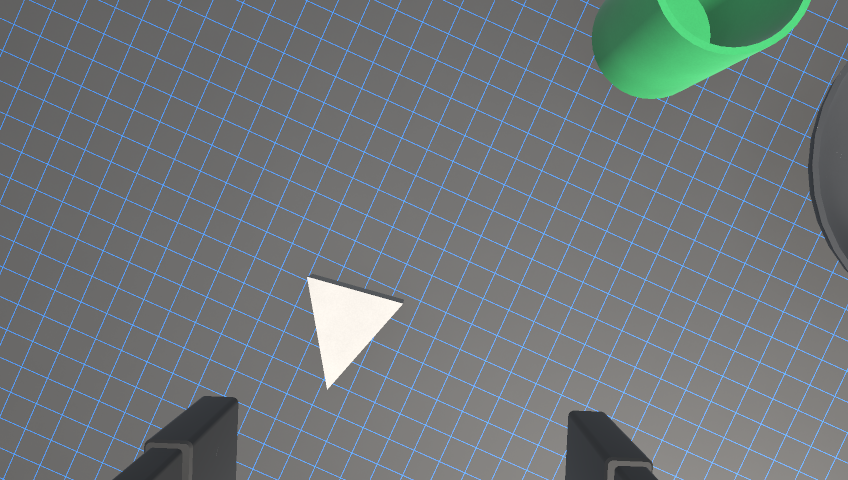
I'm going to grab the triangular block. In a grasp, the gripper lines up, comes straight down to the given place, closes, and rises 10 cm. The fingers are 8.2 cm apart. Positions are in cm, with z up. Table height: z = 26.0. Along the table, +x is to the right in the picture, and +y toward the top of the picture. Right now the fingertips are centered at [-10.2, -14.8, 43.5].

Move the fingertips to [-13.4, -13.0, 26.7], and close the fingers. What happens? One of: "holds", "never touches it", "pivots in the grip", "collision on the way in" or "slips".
holds

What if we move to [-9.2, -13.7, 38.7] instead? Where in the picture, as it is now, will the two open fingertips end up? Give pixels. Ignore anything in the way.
[314, 356] and [560, 366]

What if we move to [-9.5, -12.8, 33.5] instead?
[330, 305] and [524, 313]

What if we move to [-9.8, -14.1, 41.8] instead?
[271, 393] and [564, 404]

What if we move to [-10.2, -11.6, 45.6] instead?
[204, 331] and [591, 346]

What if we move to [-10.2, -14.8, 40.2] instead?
[271, 402] and [538, 413]

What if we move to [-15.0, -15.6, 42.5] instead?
[71, 459] and [378, 471]
